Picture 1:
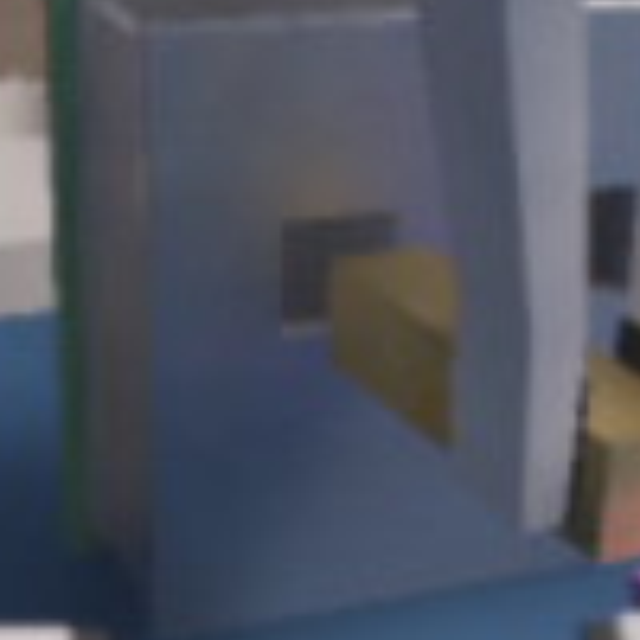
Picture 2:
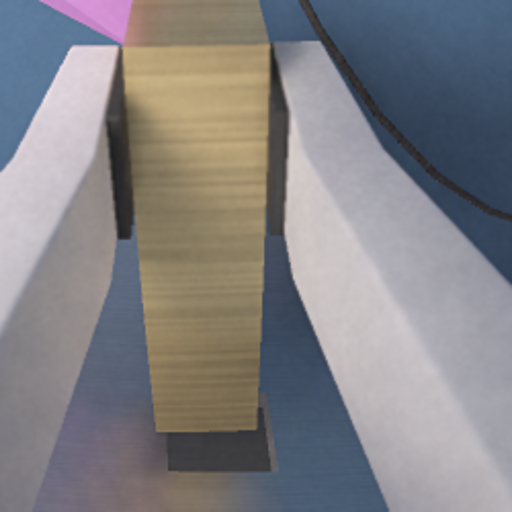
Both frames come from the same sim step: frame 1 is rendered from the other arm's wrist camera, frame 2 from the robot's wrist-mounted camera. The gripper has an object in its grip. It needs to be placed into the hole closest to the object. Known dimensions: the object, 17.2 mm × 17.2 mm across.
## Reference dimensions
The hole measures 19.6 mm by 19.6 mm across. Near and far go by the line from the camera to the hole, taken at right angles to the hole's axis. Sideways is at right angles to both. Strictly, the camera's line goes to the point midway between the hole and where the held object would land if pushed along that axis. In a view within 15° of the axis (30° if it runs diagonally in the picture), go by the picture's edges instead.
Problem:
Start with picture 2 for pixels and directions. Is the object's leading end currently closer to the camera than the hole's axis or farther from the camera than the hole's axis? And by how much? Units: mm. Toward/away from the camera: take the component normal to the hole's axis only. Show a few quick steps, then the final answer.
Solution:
Picture 2: tip at (205, 394), hole at (220, 430)
Picture 1: tip at (376, 304), hole at (338, 274)
Let g be the gap along the axis, d the offset away from picture 2's camera, and s the offset to the right in picture 2
s ≈ -3.9 mm
In picture 2 it looks 6.0 mm out along the axis: 0.6 g + 0.8 d + 0.02 s = 6.0
In picture 1 it looks -0.4 mm across the axis (down is positive): 0.84 d + 0.54 s = -0.4
Solving: g = 7.4 mm, d = 2.0 mm
=> 2.0 mm farther
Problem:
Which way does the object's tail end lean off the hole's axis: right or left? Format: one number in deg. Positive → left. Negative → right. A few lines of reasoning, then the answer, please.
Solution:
Tip at (205, 394)
50 mm back along its center line: (199, 170)
If it were straight, that would be at (241, 170)
The difference has a component of 42.0 px left
At about 7.1 px/mm, that's 42.0 / 7.1 = 5.9 mm
Its tail end leans asin(5.9 / 50) = 7° that way, so its tip points right
=> +7
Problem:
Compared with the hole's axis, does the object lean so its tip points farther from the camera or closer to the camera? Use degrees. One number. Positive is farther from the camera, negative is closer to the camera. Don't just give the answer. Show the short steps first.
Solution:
Tip at (205, 394)
50 mm back along its center line: (199, 170)
If it were straight, that would be at (241, 170)
The difference has a component of 4.5 px closer to the camera
At about 3.85 px/mm, that's 4.5 / 3.85 = 1.2 mm
Its tail end leans asin(1.2 / 50) = 1° that way, so its tip points farther from the camera
=> +1
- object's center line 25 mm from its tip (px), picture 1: (461, 362)
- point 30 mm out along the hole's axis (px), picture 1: (417, 344)
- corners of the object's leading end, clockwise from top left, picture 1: (331, 260), (426, 246), (418, 347), (326, 362)
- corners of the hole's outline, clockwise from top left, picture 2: (166, 389), (266, 391), (278, 471), (167, 471)
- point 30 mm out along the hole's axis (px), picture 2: (242, 321)
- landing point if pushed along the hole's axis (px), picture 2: (201, 418)
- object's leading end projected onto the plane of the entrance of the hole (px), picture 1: (357, 288)
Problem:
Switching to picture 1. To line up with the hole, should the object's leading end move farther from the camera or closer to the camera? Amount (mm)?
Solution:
4.4 mm closer
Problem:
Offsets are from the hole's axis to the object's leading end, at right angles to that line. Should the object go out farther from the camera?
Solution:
No
